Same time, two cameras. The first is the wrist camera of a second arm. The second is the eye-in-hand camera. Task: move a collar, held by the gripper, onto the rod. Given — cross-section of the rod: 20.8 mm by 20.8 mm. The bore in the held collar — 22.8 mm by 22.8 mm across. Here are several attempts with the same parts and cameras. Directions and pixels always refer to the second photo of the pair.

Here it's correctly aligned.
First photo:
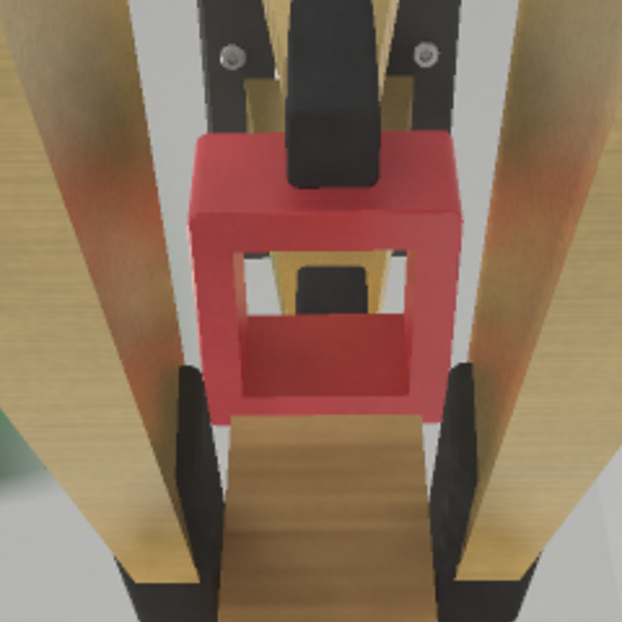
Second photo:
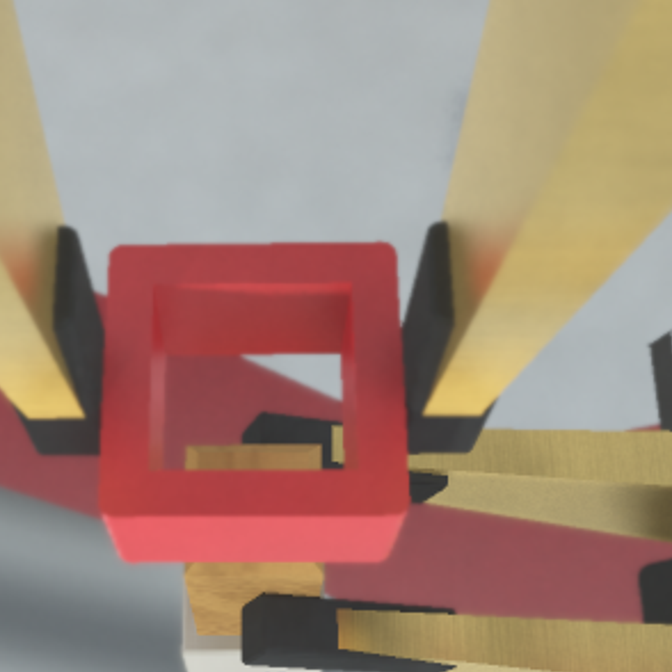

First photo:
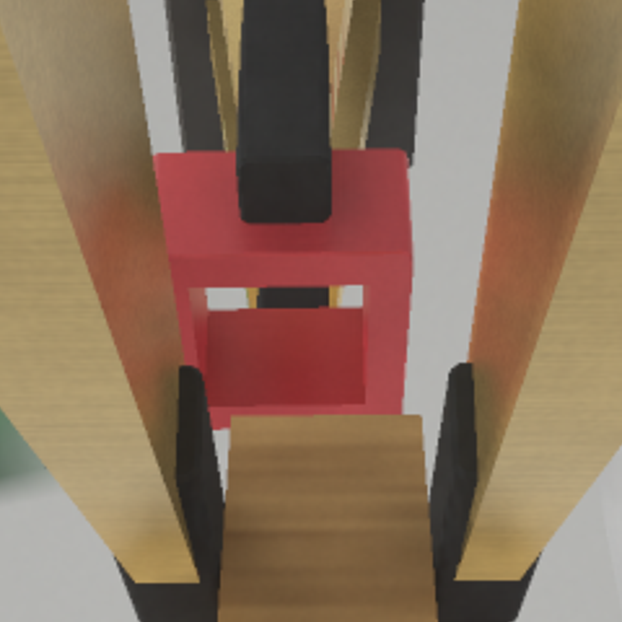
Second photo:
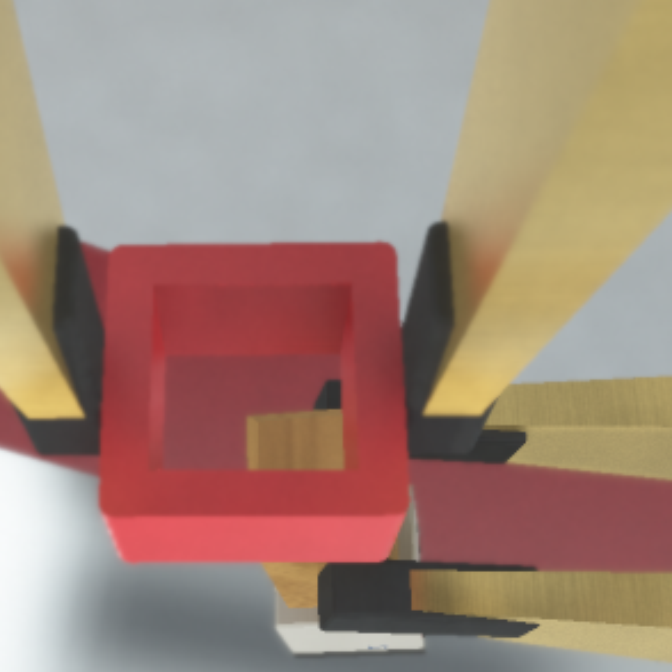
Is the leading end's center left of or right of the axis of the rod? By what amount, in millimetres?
Left, 5.9 mm
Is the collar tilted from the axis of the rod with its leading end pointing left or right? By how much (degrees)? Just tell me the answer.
Left, 9.2°
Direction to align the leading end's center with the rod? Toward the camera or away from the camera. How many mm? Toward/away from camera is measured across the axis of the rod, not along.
Away, 4.1 mm
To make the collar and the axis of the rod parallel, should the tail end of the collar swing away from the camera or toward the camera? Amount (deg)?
Away, 3.8°
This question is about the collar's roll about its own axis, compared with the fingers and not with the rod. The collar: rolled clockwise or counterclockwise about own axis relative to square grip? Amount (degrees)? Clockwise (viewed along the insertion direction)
0.0°
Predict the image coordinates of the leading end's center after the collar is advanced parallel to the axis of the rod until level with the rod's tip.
[286, 506]
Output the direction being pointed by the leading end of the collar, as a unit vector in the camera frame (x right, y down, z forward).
[0.03, 0.32, 0.95]

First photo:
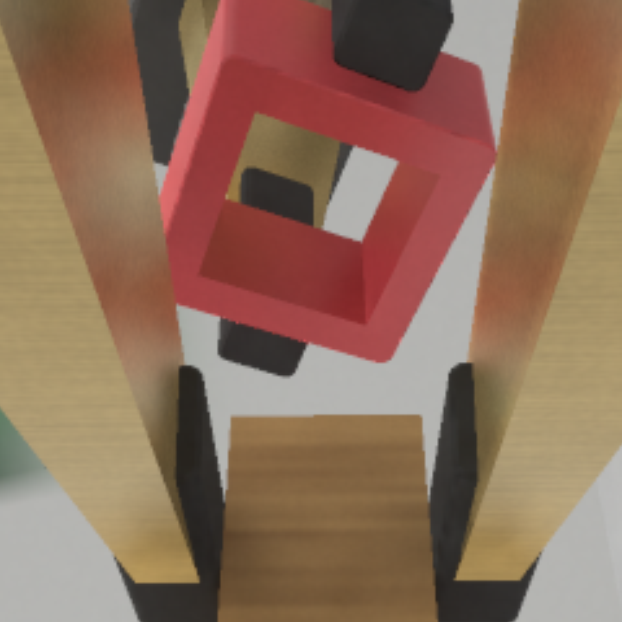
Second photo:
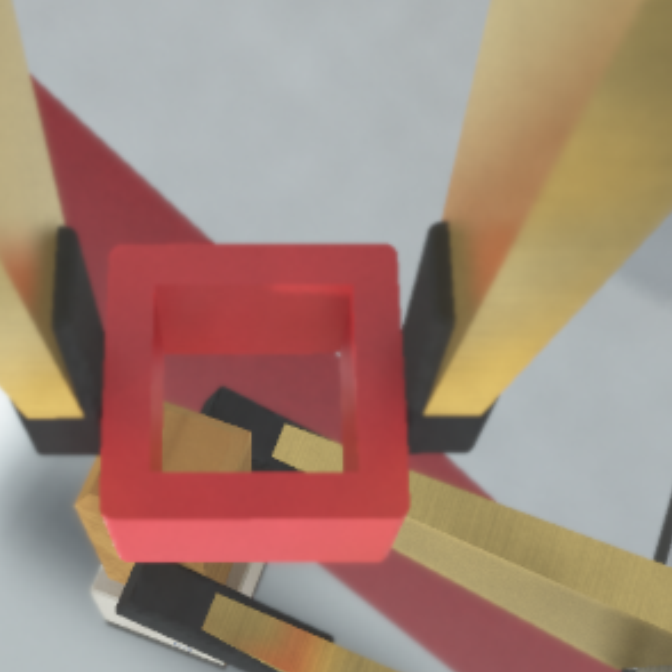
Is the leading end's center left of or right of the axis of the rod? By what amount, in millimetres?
Right, 12.8 mm
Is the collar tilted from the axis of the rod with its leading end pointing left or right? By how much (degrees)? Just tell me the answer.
Left, 0.4°
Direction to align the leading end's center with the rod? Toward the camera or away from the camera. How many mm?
Away, 8.1 mm
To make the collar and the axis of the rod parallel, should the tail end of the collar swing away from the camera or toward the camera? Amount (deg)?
Away, 1.2°
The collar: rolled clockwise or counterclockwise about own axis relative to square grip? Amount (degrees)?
0.0°
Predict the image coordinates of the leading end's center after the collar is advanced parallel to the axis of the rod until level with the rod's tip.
[252, 503]
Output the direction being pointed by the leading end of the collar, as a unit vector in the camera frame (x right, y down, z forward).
[0.02, 0.31, 0.95]

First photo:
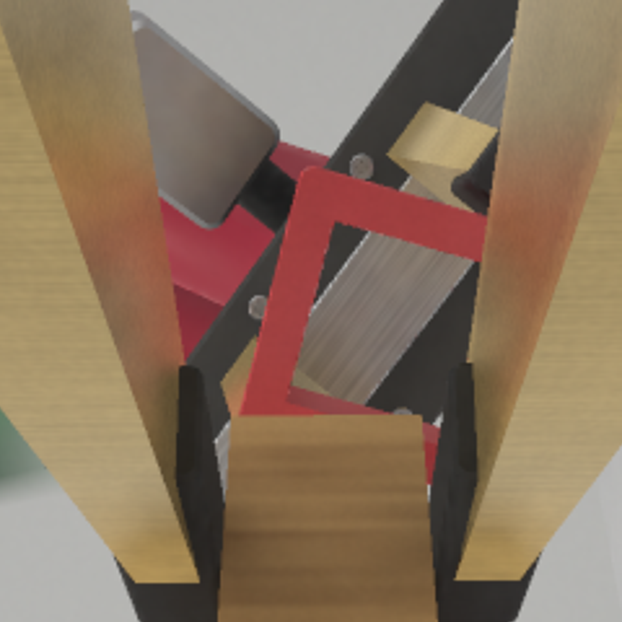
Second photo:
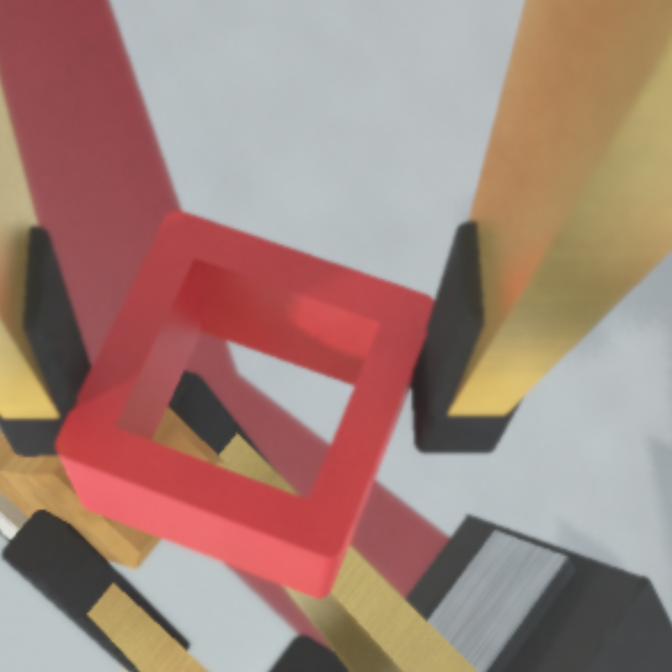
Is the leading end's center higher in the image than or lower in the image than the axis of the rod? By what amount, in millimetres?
Higher, 5.0 mm
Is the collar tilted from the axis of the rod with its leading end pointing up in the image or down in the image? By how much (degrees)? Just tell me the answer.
Down, 21.0°
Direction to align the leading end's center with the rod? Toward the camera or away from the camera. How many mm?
Toward, 7.9 mm
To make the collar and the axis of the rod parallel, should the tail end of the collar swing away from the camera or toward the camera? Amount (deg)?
Away, 25.7°
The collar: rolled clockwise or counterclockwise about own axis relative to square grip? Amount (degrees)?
Clockwise, 22.1°
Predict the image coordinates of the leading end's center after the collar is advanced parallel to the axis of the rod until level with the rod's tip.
[188, 436]
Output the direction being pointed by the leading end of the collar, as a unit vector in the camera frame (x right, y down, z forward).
[0.03, 0.32, 0.95]
